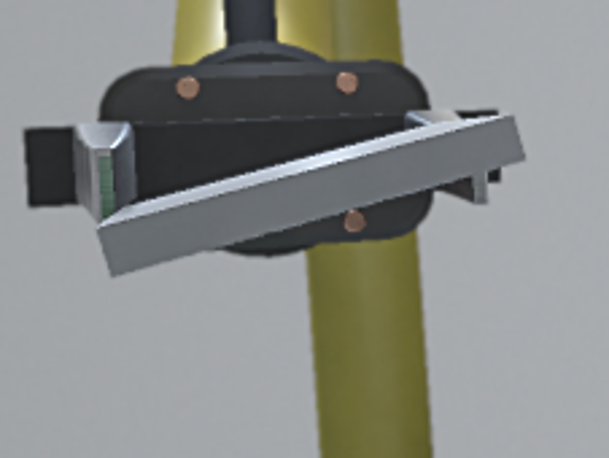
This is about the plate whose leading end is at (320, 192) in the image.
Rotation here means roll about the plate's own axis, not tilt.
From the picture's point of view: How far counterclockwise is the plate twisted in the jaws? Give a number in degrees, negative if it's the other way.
13
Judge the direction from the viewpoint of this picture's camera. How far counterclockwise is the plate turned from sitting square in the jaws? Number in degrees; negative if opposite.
13
